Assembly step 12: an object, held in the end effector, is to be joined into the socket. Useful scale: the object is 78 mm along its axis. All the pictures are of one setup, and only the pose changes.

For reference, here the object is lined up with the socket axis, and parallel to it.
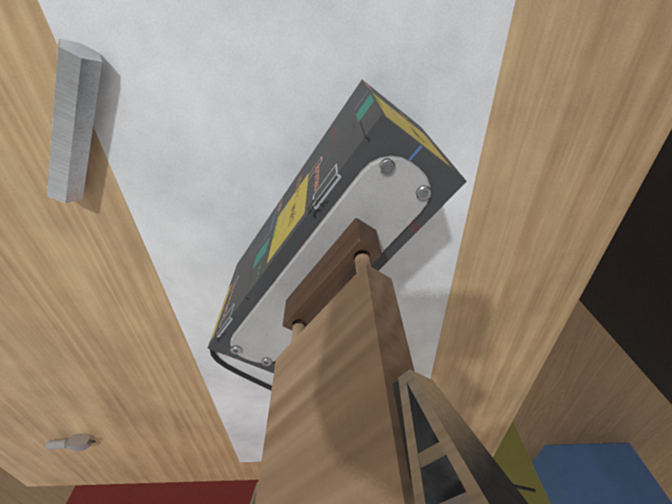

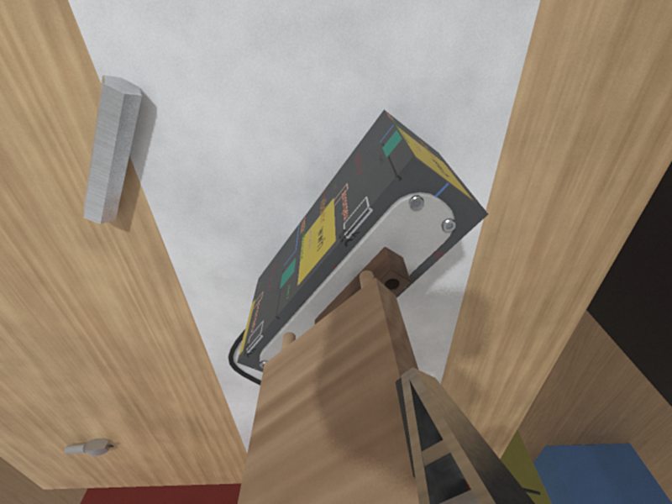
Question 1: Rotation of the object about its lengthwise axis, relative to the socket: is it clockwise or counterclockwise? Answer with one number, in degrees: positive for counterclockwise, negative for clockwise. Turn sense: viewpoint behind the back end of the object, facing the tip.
-10.9
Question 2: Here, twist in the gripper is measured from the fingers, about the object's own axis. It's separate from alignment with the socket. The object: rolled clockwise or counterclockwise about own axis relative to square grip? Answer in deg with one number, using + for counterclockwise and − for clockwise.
-10.8
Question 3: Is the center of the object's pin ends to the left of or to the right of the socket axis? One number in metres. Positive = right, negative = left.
-0.0128
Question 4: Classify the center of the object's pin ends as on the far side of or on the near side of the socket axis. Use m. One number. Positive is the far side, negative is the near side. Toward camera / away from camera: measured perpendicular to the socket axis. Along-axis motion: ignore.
-0.0093
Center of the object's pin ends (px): (325, 307)
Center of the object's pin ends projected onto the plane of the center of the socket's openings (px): (325, 301)
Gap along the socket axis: 0.0030 m

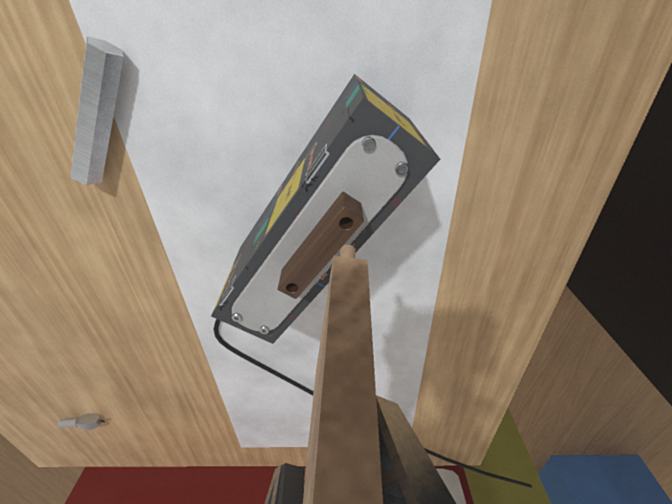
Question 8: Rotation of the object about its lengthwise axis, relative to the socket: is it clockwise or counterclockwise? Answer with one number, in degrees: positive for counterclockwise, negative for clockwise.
28.1
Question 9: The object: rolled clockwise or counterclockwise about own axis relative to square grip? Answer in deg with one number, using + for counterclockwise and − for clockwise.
28.1
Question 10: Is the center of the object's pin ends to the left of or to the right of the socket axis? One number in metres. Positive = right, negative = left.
0.0094
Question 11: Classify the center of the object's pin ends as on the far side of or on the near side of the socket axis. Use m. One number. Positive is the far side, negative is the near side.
0.0012
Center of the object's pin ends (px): (339, 295)
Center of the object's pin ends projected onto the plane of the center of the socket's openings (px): (339, 261)
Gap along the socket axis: 0.0217 m

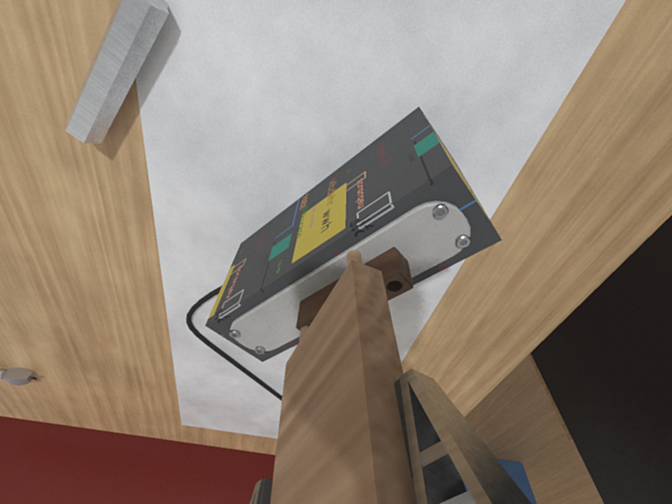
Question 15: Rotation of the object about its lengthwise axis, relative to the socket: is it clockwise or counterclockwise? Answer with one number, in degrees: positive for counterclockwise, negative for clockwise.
24.3
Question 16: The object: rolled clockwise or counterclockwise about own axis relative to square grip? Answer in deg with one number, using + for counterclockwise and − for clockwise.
9.6
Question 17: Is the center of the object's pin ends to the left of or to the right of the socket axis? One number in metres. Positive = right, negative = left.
-0.0090
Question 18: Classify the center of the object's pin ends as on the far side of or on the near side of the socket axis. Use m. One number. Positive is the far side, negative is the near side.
-0.0097
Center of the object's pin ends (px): (328, 295)
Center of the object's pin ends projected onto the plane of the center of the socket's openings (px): (328, 291)
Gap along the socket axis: 0.0020 m

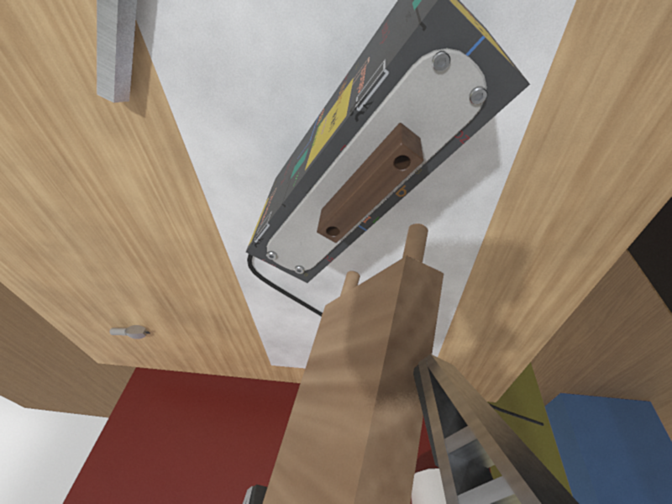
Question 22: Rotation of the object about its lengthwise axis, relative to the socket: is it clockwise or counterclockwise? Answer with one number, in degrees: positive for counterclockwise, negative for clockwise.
9.8
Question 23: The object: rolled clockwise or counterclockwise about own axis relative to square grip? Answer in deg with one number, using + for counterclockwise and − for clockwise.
9.9
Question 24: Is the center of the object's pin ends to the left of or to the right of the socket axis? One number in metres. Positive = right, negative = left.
0.0067
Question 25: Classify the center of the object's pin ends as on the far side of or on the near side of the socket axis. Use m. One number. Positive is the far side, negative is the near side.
-0.0007
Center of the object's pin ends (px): (380, 254)
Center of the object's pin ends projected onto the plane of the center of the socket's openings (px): (381, 199)
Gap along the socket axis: 0.0281 m

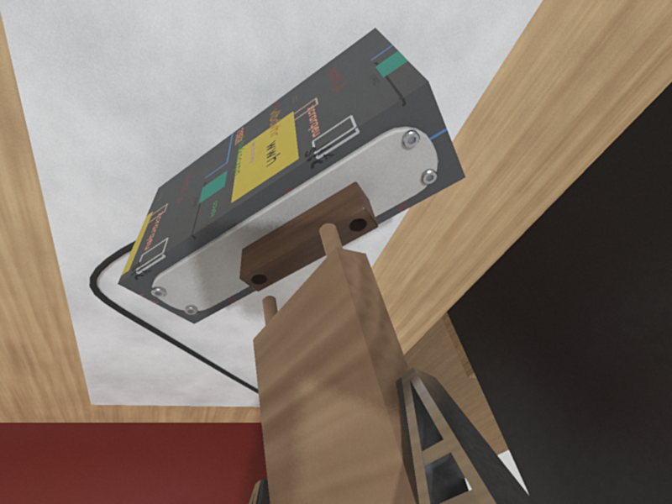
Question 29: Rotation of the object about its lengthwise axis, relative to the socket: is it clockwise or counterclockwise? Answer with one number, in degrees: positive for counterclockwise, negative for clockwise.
26.3
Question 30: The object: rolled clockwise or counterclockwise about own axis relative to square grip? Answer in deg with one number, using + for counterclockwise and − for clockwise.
5.4
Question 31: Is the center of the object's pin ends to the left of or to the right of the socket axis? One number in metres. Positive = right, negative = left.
-0.0043
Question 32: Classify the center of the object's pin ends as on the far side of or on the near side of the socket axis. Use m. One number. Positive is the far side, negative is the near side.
0.0013
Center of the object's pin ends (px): (294, 267)
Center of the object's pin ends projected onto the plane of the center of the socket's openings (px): (294, 257)
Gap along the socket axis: 0.0043 m

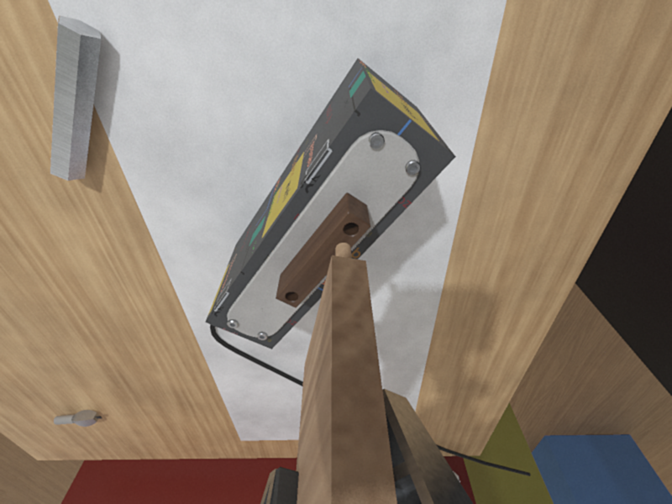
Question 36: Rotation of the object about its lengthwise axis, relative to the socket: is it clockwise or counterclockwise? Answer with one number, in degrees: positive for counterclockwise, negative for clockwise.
23.8
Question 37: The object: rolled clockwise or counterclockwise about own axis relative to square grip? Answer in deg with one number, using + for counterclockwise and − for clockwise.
23.8
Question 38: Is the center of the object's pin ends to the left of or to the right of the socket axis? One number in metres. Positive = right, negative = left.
0.0049
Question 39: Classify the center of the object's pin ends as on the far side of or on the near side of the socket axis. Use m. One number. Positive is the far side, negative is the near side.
0.0038
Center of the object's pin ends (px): (331, 291)
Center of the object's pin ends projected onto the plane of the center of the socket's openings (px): (331, 273)
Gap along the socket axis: 0.0103 m

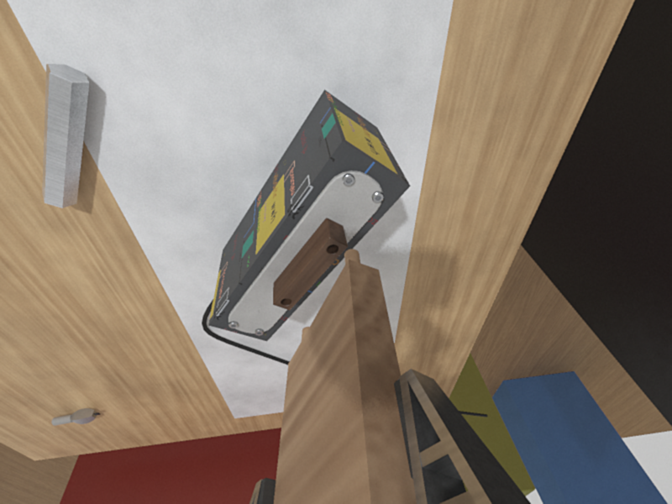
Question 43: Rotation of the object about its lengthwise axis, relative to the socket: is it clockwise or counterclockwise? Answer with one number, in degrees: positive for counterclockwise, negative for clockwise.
11.7
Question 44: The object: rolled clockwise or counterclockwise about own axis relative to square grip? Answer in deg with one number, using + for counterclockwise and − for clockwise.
11.7
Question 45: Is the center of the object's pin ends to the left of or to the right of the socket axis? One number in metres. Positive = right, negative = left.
0.0076
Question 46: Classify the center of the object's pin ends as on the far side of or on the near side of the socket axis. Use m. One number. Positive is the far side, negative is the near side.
-0.0213
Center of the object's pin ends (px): (328, 295)
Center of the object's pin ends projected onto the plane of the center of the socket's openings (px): (320, 242)
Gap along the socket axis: 0.0308 m
